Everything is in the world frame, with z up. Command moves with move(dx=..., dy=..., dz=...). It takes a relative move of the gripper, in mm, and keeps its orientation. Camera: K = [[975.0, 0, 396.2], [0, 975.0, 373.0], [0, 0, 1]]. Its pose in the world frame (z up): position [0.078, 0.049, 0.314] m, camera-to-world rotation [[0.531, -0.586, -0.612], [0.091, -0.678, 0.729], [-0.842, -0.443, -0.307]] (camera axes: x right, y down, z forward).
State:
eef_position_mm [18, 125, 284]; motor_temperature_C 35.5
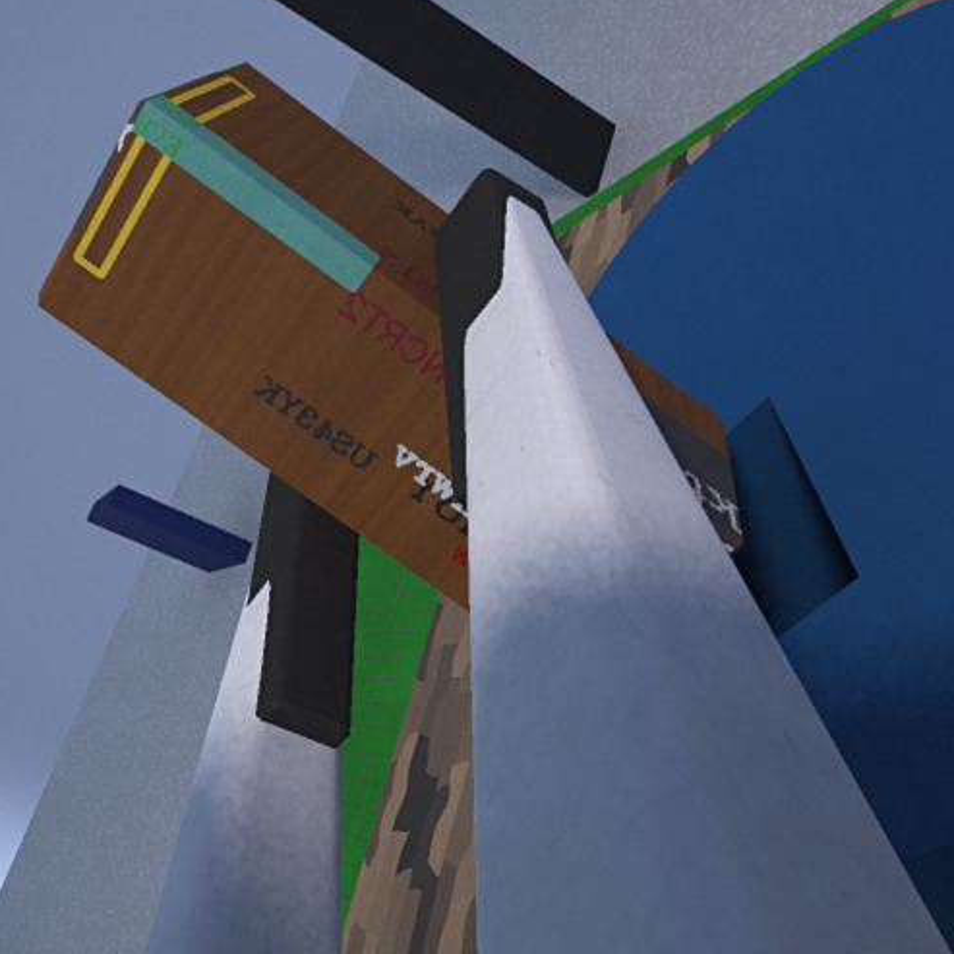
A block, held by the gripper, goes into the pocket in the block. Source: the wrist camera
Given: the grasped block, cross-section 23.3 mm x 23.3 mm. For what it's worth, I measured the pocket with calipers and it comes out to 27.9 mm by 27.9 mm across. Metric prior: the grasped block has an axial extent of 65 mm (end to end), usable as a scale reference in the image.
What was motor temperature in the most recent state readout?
35.5 C

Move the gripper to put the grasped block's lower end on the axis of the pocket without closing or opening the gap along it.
move(dx=-1, dy=5, dz=0)

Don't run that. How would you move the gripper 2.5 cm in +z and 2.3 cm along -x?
move(dx=-23, dy=0, dz=25)
